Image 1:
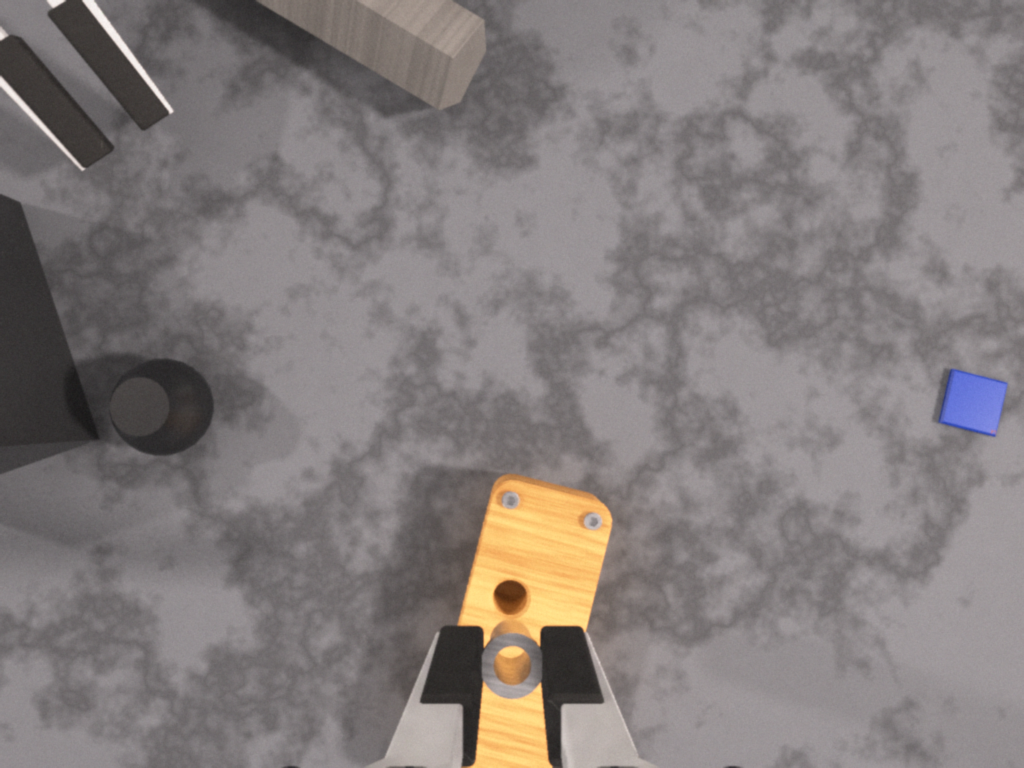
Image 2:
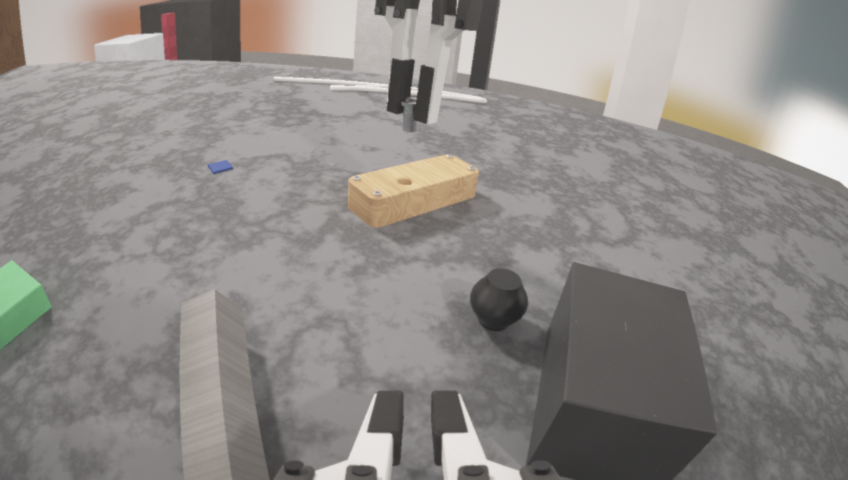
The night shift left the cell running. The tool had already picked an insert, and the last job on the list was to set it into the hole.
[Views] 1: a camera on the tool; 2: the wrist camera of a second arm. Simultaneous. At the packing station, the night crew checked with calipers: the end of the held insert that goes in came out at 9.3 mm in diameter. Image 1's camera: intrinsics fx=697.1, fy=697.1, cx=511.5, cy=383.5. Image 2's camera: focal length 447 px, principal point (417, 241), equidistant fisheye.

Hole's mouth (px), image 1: (510, 598)
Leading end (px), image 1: (510, 640)
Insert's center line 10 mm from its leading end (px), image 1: (511, 653)
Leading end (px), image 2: (410, 129)
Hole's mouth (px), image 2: (405, 181)
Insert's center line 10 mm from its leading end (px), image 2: (410, 114)
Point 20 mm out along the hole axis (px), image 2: (408, 152)
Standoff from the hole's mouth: 35.0 mm
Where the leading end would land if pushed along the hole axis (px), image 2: (405, 181)
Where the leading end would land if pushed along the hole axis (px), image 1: (509, 598)
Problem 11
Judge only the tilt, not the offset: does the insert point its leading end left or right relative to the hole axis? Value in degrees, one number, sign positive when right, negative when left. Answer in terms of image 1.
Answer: -1
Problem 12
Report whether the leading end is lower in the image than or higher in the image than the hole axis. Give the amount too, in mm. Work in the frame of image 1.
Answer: 0.0 mm
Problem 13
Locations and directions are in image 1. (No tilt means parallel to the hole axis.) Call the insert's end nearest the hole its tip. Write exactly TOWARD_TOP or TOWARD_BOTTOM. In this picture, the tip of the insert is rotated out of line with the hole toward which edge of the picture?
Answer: TOWARD_BOTTOM
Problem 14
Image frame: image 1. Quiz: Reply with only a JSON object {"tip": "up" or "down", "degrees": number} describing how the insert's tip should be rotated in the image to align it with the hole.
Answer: {"tip": "up", "degrees": 4}
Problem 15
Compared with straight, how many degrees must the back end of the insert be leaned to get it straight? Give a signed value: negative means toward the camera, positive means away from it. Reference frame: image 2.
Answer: +3°
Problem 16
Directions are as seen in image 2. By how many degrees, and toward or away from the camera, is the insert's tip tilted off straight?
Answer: 3 degrees, away from the camera.
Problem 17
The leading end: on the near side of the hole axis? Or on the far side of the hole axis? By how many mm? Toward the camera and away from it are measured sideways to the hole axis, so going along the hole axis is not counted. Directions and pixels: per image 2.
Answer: 0.0 mm
